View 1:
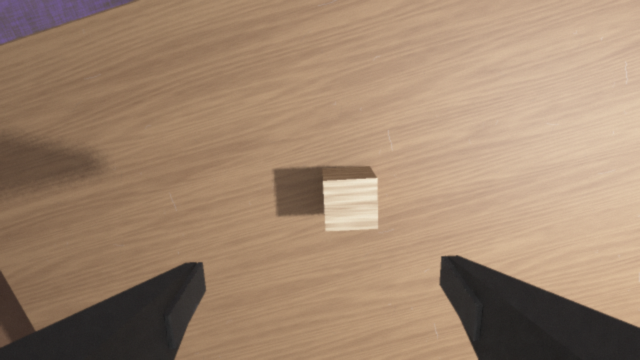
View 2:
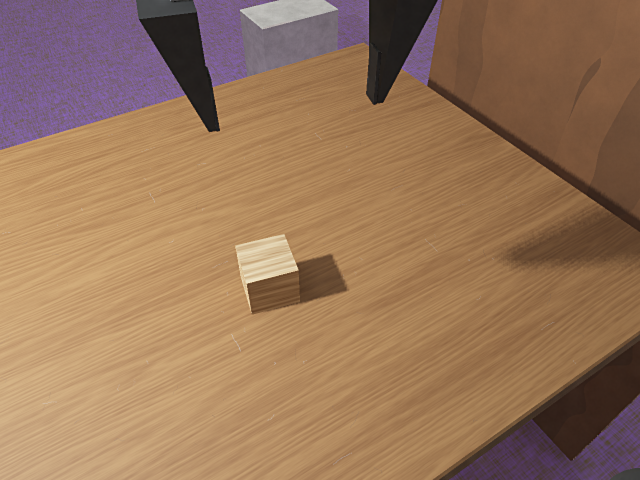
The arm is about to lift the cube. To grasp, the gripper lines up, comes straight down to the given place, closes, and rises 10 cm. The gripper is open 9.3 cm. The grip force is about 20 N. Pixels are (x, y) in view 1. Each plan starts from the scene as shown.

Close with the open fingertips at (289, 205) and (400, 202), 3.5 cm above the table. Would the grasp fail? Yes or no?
No

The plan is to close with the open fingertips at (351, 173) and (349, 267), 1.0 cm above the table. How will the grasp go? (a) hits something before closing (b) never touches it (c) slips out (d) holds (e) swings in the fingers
a

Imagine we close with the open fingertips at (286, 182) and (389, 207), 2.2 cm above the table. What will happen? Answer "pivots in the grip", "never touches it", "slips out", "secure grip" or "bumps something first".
secure grip

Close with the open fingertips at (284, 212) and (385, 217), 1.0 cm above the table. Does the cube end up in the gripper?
Yes

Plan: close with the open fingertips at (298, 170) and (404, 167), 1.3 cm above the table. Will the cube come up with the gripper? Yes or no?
Yes

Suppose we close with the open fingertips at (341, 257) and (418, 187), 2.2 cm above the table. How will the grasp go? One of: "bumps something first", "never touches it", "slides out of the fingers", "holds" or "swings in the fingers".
slides out of the fingers

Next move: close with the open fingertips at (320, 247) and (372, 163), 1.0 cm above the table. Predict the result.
It's held firmly, and lifts cleanly.

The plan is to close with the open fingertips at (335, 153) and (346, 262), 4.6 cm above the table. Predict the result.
The fingers miss it, and close on air.

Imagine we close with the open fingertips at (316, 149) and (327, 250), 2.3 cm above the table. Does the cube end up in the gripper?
Yes.
